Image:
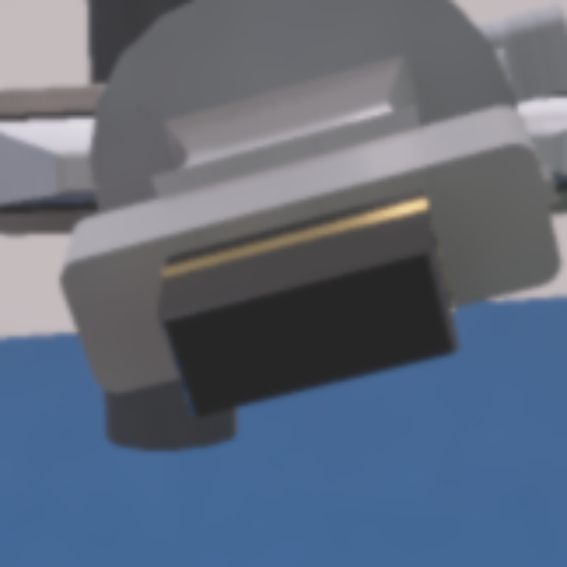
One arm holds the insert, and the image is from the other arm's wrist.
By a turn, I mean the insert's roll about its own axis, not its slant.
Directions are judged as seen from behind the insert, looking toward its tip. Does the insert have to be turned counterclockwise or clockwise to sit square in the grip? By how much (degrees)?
13.5 deg counterclockwise
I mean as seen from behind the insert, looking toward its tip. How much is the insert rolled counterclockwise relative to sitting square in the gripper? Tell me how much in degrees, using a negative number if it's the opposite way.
-13.5
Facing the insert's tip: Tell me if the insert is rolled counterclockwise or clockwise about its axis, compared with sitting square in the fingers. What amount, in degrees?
13.5 deg counterclockwise
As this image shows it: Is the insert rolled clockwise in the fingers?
No
